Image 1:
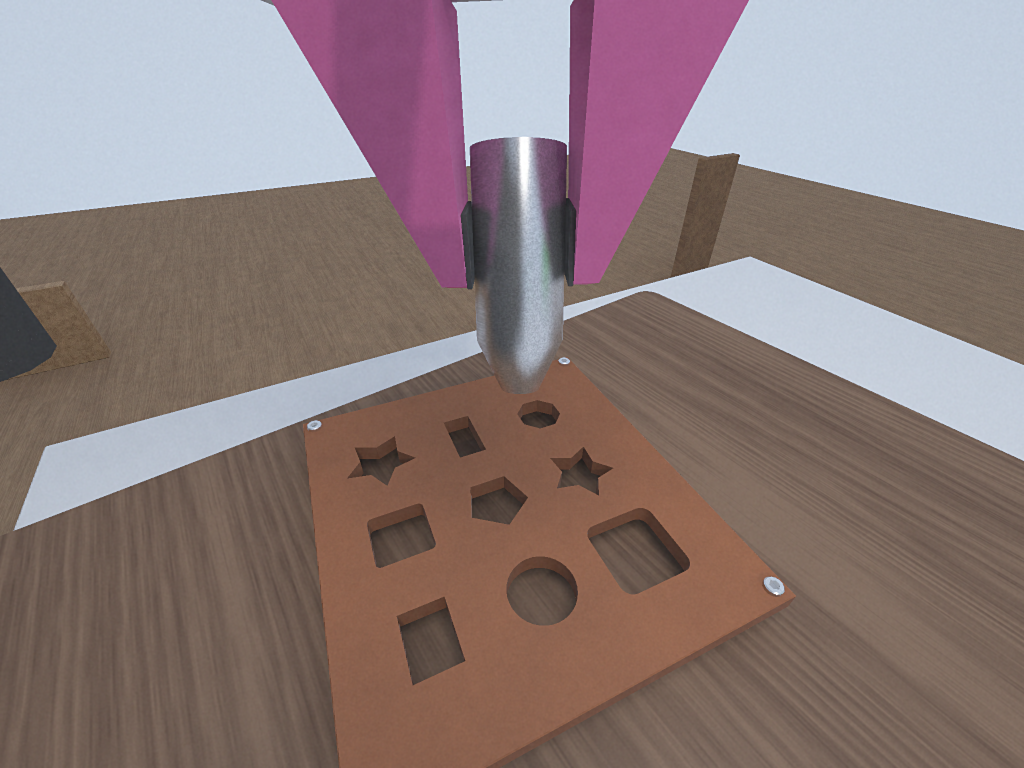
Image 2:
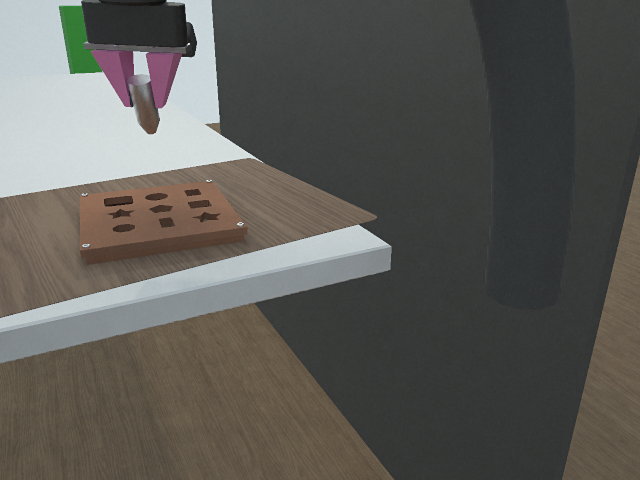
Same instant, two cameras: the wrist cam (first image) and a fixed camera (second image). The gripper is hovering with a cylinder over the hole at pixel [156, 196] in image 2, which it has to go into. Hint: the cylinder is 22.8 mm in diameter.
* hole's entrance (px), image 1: (542, 588)
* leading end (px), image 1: (520, 388)
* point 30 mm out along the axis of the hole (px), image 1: (546, 539)
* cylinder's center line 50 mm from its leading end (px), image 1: (518, 190)
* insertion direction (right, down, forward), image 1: [0.00, 0.79, 0.62]
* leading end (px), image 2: (151, 131)
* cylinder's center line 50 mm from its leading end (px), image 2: (141, 88)
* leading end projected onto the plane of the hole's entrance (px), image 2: (159, 201)
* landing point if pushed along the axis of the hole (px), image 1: (517, 547)
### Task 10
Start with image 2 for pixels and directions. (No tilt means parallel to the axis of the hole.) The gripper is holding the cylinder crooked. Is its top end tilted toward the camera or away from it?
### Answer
toward
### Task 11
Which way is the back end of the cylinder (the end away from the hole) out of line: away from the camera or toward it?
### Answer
Toward it
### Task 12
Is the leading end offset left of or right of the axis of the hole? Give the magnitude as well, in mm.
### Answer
right, 2.8 mm
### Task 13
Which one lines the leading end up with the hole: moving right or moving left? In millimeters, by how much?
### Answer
left, 2.8 mm
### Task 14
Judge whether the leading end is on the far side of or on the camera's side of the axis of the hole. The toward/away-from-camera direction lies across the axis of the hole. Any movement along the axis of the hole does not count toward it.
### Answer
camera's side
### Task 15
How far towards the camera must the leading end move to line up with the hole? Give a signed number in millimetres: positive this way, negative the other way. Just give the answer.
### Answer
-18.2
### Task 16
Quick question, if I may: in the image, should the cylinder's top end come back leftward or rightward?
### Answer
It should come back 6° rightward.
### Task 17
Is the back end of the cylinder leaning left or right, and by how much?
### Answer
Left, 6°
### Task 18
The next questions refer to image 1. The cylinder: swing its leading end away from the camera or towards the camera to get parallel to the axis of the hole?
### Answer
away
